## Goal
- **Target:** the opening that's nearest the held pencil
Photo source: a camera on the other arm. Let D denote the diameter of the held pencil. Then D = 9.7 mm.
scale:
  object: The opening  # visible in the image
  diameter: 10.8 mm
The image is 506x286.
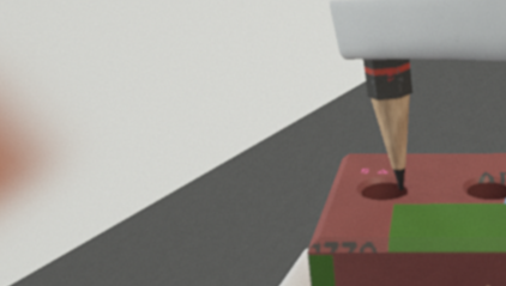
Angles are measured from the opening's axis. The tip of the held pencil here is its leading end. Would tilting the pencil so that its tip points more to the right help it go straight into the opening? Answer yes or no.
no

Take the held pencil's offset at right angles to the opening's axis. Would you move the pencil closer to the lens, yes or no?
No

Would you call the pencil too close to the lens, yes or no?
Yes

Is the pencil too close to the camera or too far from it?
Too close

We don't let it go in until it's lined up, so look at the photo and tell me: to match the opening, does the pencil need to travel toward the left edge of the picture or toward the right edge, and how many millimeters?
Toward the left edge, 3.9 mm

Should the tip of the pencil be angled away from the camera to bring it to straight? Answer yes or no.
yes
